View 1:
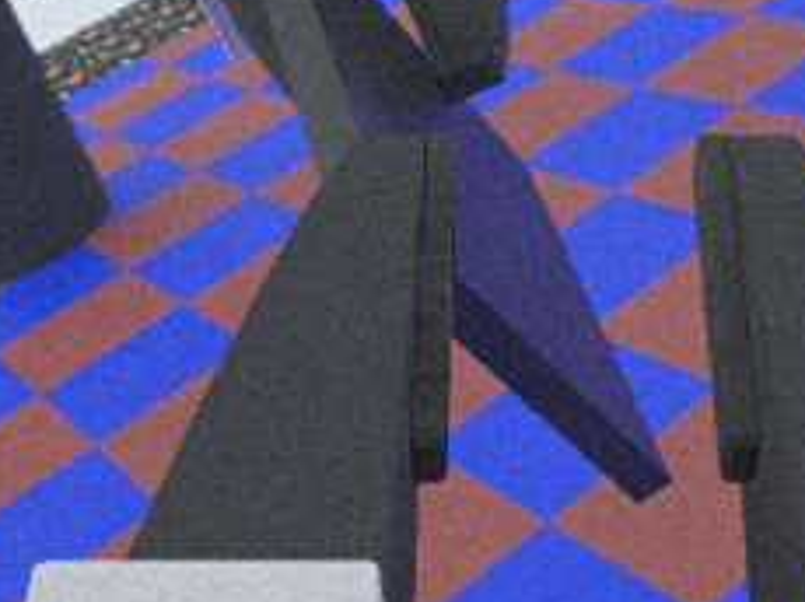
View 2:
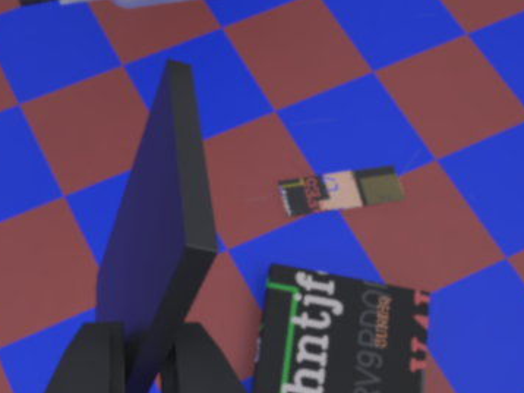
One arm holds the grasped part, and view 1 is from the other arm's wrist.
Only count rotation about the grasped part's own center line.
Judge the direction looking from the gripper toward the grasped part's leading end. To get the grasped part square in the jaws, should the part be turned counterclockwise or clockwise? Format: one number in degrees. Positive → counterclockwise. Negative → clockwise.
14
